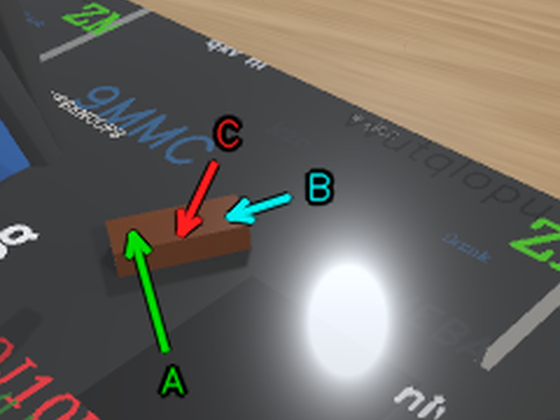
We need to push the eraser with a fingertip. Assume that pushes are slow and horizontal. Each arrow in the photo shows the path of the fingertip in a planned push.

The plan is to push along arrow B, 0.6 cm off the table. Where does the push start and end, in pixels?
From (287, 197) to (230, 216)

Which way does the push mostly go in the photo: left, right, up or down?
left

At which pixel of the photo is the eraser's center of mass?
(178, 234)

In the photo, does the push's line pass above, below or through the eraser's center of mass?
Through it

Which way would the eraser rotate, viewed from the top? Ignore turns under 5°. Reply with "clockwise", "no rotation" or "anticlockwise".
no rotation
